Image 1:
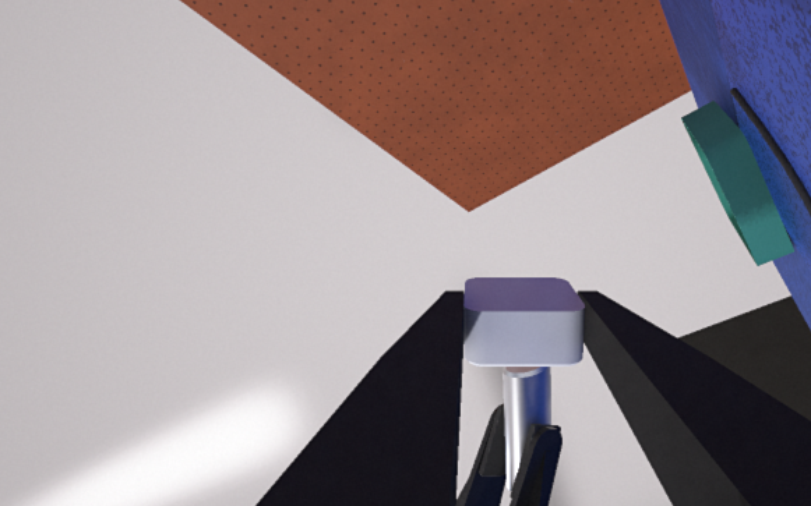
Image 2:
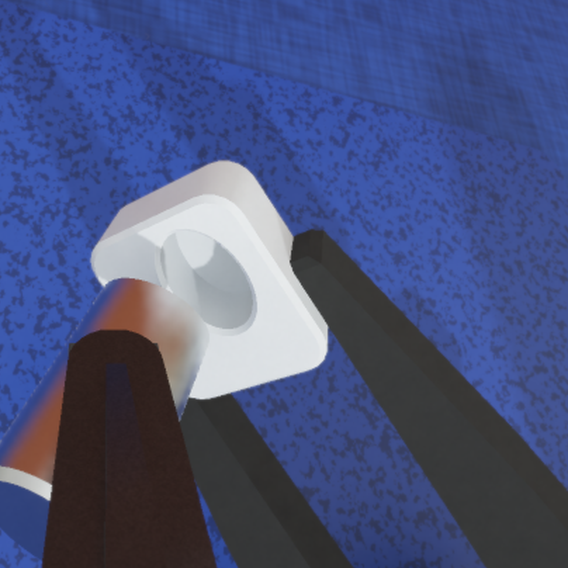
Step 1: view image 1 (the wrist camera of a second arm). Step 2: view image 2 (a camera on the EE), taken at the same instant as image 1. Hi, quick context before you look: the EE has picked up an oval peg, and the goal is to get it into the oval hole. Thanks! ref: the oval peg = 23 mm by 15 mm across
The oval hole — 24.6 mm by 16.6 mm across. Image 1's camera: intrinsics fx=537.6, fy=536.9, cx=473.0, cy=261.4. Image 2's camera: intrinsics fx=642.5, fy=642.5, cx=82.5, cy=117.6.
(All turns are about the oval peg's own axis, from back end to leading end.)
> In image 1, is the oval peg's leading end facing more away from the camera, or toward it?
Toward

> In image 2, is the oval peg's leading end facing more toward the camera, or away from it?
Away

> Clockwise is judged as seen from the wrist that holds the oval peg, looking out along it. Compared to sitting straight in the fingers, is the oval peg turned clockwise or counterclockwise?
Clockwise

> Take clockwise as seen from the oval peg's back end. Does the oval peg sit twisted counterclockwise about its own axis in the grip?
No

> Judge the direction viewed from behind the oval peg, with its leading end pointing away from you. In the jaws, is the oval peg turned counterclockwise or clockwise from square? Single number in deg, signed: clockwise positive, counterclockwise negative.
16

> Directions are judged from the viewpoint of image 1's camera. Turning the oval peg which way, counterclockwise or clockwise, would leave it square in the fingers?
Clockwise
